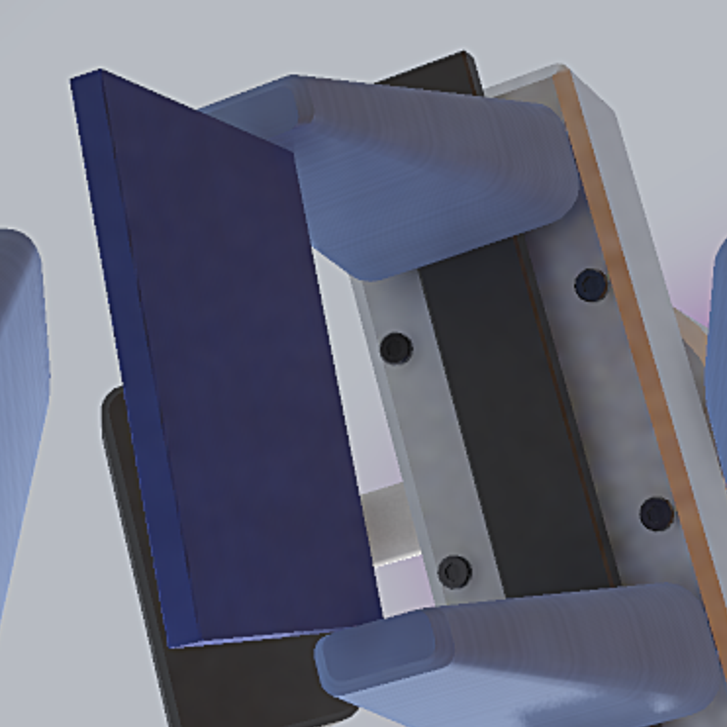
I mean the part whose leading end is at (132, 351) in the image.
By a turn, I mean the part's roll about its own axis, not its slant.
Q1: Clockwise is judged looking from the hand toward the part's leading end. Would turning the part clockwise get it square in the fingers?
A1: Yes
